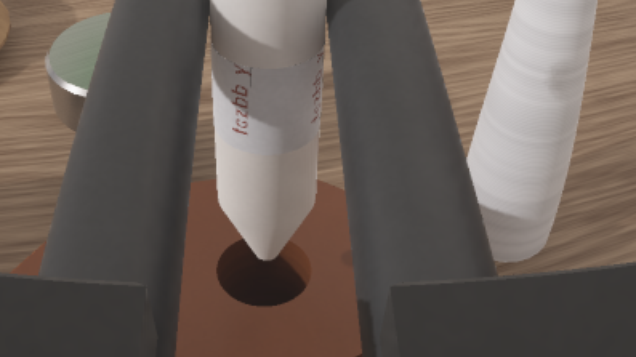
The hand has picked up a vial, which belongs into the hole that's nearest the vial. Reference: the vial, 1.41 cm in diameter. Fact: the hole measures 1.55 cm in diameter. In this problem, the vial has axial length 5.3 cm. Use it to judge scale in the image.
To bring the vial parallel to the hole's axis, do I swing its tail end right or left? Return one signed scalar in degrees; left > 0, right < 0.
0
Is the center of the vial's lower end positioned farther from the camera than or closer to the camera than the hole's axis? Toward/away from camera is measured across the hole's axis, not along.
closer
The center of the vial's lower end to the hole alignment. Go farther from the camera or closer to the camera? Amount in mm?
farther, 2.3 mm
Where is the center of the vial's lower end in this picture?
[266, 252]
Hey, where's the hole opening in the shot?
[263, 269]
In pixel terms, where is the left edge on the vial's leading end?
[255, 252]
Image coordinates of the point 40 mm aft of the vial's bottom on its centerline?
[267, 34]
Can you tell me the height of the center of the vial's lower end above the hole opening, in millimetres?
7.2 mm
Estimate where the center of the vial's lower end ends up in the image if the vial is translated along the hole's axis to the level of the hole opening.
[267, 280]
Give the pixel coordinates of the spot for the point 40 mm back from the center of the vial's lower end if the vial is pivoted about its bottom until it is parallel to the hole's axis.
[265, 37]
